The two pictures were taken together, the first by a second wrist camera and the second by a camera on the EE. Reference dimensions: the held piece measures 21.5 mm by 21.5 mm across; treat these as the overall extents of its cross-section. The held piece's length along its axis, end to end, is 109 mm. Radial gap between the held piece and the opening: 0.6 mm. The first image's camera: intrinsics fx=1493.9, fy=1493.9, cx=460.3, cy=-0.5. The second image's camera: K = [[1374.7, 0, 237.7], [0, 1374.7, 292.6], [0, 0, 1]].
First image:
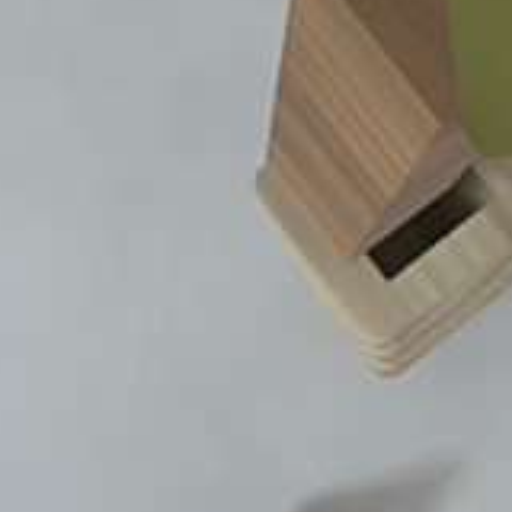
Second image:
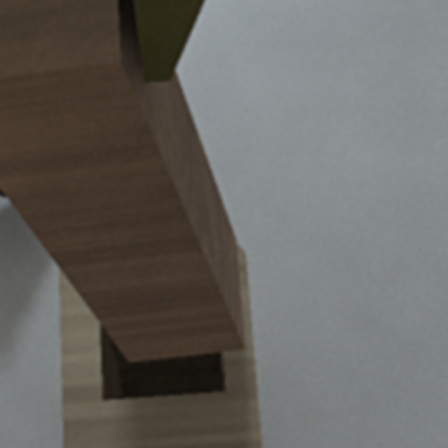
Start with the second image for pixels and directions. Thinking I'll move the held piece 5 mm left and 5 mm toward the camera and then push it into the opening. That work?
Not yet. Swing the held piece's back end 7.6° right and 3.2° away from the camera, pivoting on its leading end. Then make that move, and push it straight in.
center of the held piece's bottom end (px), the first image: (358, 173)
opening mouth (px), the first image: (400, 186)
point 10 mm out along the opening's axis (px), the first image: (399, 171)
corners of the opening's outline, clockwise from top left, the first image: (304, 175), (412, 94), (496, 197), (387, 282)
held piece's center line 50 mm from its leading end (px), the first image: (391, 106)
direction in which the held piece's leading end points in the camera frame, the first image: [-0.15, 0.29, 0.95]
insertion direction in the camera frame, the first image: [-0.02, 0.35, 0.94]
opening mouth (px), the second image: (161, 338)
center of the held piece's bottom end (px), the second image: (183, 300)
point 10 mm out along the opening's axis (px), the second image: (158, 318)
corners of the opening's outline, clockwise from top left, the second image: (98, 287), (217, 278), (226, 391), (102, 400)
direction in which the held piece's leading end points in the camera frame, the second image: [0.13, 0.32, 0.94]
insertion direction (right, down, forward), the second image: [0.00, 0.39, 0.92]
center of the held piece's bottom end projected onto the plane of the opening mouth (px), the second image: (184, 312)
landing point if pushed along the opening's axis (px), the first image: (359, 182)
